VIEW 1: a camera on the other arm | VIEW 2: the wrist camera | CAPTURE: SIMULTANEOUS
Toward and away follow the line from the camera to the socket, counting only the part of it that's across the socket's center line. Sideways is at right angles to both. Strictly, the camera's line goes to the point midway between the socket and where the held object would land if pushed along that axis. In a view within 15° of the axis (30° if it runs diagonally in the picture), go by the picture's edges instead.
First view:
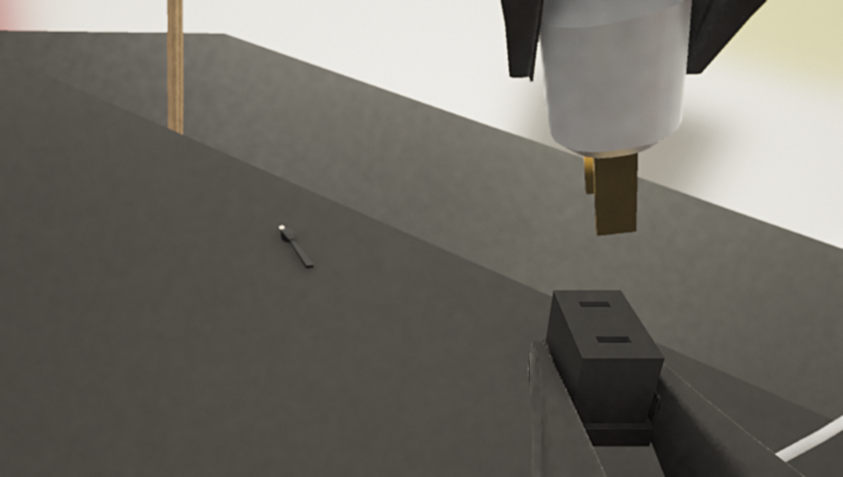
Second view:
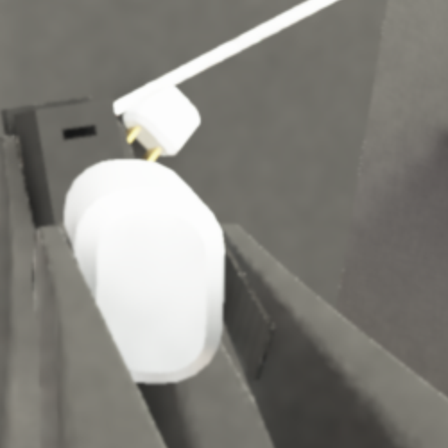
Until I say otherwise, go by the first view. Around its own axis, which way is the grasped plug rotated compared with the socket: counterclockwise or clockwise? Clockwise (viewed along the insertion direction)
Clockwise

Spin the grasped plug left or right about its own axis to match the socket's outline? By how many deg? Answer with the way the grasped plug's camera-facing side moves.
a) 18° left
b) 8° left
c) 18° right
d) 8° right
d

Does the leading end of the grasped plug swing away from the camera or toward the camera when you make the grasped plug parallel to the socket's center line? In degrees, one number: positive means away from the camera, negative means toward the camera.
-15

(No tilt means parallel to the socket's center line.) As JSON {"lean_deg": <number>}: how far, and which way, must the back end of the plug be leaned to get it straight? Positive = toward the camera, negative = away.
{"lean_deg": -15}
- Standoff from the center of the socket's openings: 30 mm
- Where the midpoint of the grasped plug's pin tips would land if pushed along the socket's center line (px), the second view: (59, 202)

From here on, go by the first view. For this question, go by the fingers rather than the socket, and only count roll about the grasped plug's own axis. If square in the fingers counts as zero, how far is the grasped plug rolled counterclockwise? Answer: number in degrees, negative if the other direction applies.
0
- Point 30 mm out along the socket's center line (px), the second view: (141, 163)
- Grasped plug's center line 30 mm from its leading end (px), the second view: (139, 268)
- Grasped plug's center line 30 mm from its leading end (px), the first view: (606, 44)

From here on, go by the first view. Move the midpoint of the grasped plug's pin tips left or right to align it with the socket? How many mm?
Right, 3 mm

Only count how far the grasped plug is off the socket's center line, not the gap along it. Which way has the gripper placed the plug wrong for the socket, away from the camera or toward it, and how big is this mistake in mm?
Toward the camera, 9 mm.

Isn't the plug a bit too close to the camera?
Yes
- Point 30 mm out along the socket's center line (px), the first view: (630, 195)
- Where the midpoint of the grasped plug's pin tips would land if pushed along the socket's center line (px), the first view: (583, 341)
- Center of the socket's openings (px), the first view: (603, 320)

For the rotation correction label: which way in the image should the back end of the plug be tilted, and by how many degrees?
Right, 9°

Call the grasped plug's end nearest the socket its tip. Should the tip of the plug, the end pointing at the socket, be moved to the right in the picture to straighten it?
No
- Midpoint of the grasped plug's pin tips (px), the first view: (609, 210)

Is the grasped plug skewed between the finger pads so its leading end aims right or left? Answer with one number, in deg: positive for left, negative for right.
-10
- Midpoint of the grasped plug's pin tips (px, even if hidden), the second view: (111, 211)
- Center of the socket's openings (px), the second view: (85, 163)

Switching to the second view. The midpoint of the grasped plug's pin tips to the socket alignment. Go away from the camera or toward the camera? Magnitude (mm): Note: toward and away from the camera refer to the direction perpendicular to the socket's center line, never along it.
Away, 5 mm

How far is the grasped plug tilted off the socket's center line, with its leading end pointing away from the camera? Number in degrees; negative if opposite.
12

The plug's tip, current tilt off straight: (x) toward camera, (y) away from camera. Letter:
y

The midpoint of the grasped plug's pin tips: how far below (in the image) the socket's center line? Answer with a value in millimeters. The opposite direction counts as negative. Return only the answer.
8
